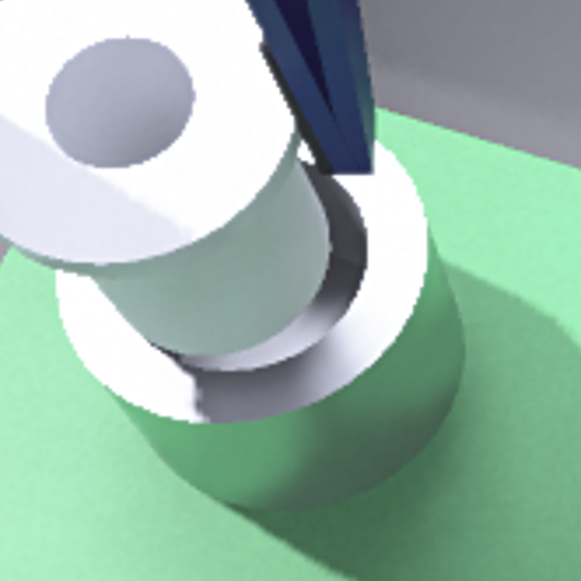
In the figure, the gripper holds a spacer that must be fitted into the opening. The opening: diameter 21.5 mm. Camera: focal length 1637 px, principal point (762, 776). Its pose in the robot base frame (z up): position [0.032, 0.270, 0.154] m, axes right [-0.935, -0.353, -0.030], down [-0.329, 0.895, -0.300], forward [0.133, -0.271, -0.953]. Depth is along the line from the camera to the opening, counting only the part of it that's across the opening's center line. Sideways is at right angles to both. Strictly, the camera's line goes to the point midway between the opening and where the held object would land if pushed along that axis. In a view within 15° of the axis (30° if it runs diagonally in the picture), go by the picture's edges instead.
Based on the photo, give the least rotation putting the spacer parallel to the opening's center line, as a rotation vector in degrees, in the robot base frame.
[4, 2, 0]

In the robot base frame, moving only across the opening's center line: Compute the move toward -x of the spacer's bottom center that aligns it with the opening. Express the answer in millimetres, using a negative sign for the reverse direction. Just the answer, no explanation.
0

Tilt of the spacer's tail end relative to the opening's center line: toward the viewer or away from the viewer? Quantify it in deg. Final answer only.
Toward, 4°

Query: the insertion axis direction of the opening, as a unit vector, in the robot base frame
[0.00, 0.00, -1.00]

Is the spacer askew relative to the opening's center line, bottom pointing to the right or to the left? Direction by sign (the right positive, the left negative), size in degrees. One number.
2

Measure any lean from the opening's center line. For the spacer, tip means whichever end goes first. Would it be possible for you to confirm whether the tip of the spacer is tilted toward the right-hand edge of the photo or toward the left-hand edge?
It is tilted toward the right-hand edge.

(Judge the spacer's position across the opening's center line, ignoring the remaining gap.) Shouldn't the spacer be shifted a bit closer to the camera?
No

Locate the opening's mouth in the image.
(242, 258)

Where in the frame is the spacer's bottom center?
(216, 251)

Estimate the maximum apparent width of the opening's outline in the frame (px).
258 px

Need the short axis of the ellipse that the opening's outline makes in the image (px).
212 px

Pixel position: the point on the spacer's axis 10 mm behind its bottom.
(169, 179)

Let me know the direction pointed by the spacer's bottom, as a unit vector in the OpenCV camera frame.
[0.03, 0.23, 0.97]

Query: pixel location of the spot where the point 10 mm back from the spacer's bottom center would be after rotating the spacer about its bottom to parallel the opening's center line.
(170, 171)

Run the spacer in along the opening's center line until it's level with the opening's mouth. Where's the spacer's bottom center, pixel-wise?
(231, 278)
